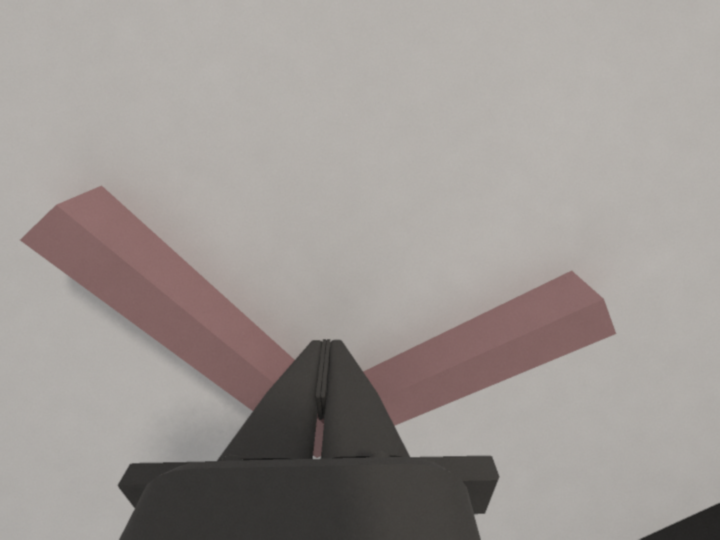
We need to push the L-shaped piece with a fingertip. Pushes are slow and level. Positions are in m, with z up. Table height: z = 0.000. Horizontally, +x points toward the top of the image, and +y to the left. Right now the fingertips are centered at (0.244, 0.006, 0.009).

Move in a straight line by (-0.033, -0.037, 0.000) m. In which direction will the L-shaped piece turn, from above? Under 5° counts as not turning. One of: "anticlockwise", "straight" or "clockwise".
straight
